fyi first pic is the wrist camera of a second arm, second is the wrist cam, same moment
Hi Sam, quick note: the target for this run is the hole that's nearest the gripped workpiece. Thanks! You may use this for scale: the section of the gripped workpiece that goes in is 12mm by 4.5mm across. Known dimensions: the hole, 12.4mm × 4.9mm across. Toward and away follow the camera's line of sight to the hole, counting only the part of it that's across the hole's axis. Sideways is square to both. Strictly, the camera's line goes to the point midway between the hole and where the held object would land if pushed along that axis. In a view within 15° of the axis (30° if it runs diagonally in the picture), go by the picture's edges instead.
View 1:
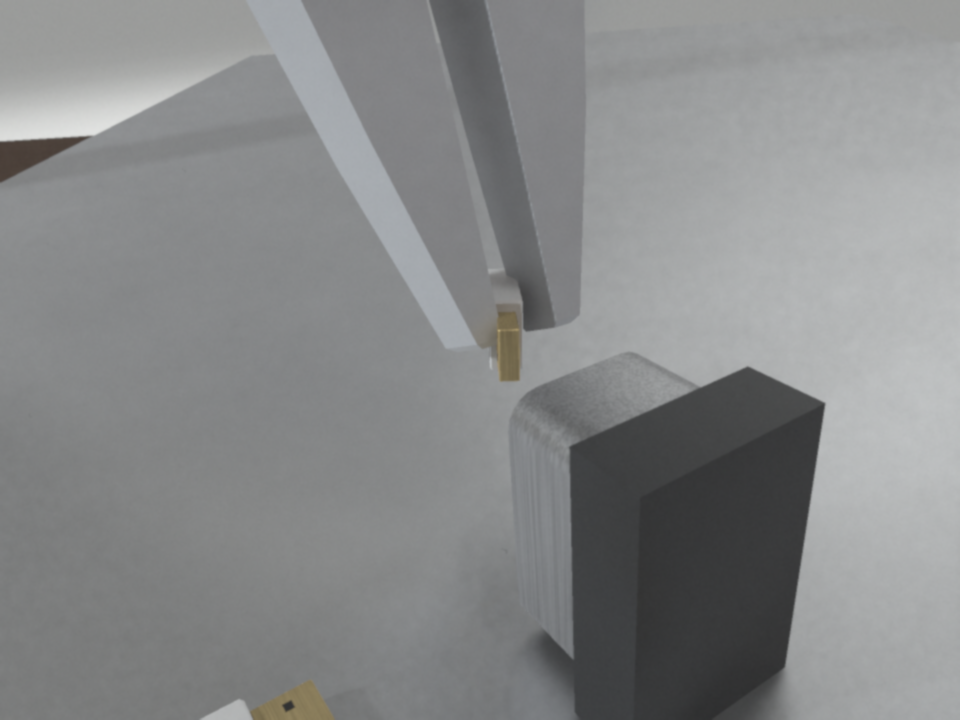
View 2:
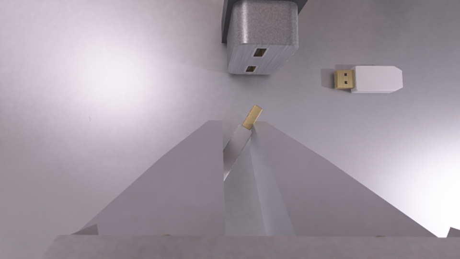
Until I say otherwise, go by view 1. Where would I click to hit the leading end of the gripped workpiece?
[509, 356]
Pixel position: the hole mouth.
[588, 416]
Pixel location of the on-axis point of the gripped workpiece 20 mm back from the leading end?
[504, 324]
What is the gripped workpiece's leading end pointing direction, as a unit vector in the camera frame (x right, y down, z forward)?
[0.02, 0.37, -0.93]
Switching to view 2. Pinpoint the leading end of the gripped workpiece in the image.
[257, 107]
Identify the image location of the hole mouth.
[259, 52]
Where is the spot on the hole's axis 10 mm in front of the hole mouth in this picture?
[260, 72]
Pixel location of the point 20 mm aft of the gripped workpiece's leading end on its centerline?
[237, 142]
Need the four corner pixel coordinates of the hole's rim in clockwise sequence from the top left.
[257, 48], [267, 48], [262, 56], [252, 56]
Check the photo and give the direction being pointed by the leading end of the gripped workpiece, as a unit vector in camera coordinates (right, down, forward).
[0.51, -0.86, 0.00]
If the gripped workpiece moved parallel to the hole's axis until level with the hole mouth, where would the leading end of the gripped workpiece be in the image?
[257, 52]
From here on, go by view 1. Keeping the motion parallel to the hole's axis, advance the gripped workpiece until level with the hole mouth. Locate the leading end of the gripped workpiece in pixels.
[594, 411]
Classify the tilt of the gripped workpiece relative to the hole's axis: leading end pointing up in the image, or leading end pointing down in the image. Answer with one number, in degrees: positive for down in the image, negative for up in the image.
16
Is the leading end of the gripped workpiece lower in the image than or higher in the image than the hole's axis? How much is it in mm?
1.6 mm higher
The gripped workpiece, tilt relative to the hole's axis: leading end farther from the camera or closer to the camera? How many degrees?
27° closer
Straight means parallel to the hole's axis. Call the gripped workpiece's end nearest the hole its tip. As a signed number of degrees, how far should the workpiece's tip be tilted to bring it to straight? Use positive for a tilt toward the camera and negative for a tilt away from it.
-27°
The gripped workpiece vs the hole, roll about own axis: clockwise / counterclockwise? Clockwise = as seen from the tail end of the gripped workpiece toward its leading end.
Counterclockwise
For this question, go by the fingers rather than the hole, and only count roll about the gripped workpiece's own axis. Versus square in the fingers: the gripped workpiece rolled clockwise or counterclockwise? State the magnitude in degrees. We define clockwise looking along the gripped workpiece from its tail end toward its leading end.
3° counterclockwise
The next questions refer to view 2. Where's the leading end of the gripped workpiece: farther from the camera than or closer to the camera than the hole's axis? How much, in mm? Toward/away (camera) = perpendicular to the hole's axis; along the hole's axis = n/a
1.0 mm closer
